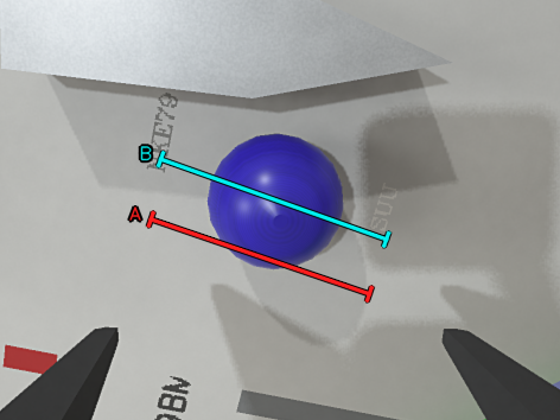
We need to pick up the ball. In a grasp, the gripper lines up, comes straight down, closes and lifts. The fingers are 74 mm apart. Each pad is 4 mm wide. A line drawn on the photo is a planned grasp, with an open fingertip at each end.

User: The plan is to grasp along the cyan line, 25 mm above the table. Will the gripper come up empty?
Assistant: No.
